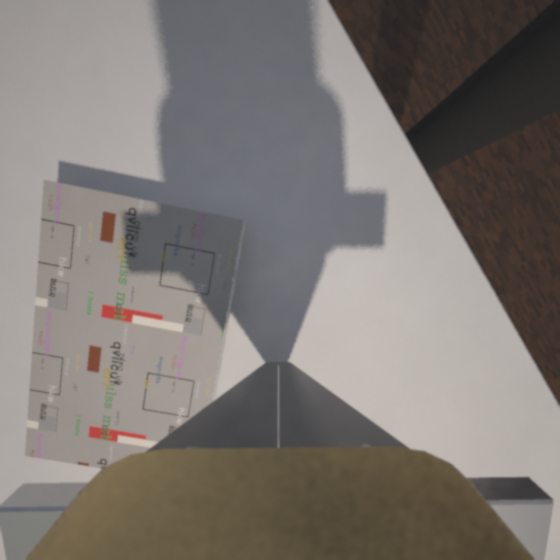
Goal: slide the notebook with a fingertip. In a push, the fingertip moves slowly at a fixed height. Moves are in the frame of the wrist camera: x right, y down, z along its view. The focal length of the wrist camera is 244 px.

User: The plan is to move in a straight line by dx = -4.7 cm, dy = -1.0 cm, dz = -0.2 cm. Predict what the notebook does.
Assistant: It slides along with almost no turn.

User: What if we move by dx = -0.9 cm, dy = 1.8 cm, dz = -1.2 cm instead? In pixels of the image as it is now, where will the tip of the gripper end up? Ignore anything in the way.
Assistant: (257, 422)
